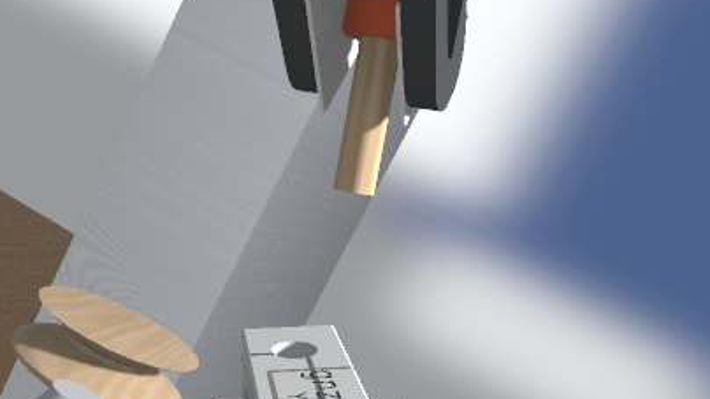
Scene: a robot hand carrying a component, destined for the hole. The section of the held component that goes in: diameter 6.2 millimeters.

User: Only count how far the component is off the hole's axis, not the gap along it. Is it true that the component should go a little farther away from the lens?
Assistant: Yes
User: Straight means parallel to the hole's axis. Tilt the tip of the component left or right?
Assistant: Right
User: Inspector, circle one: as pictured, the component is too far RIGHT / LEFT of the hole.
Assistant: Right
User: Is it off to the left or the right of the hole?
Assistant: right
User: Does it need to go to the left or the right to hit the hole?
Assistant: left
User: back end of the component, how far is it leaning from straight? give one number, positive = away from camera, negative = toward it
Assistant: +9°
